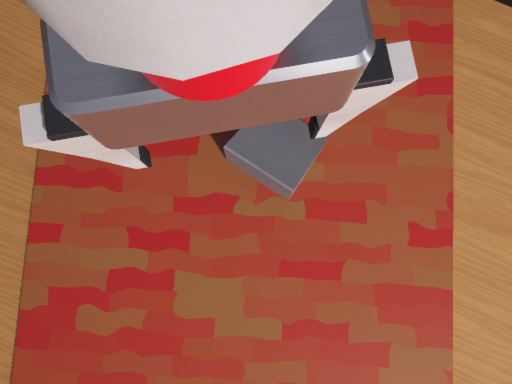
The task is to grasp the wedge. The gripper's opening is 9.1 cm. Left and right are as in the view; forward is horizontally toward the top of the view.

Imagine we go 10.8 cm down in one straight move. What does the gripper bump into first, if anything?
The wedge
